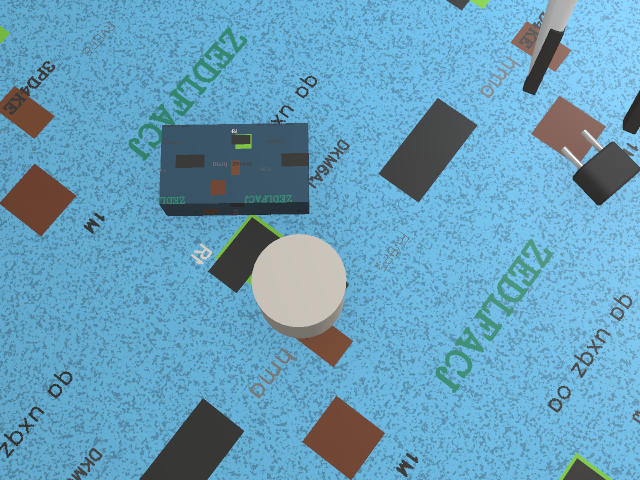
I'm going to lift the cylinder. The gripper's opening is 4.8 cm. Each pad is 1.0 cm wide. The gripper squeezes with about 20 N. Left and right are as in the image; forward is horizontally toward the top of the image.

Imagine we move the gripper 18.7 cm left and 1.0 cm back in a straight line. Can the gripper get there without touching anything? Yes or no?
Yes
